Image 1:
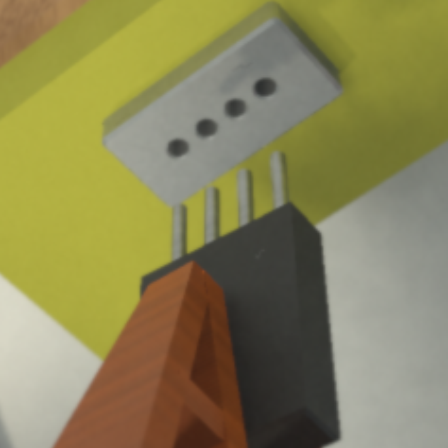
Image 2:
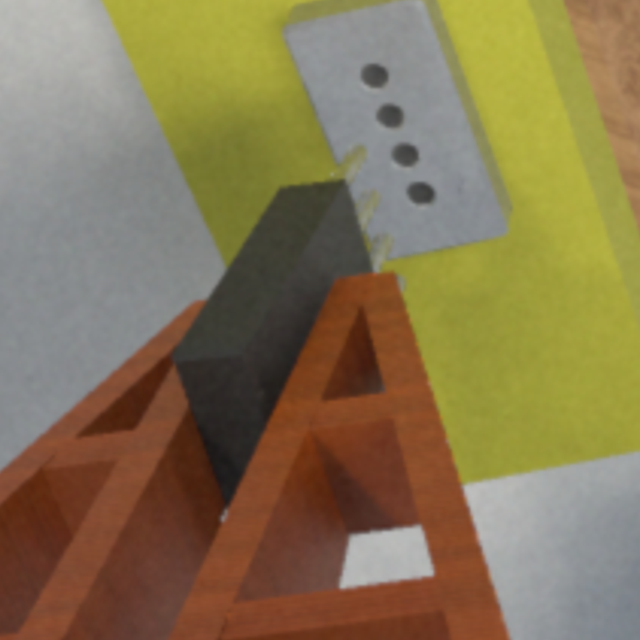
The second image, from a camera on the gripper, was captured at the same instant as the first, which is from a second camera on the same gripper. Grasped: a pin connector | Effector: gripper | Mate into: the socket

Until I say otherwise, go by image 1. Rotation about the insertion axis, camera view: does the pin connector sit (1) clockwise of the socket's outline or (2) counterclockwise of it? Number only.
1
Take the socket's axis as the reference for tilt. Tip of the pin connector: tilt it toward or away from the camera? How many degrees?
Away, 7°
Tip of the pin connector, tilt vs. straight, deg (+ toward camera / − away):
7°
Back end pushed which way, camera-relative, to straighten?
Toward the camera.
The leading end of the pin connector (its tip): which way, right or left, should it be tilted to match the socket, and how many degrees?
Left, 2°
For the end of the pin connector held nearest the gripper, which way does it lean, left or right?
left
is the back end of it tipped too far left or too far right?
left
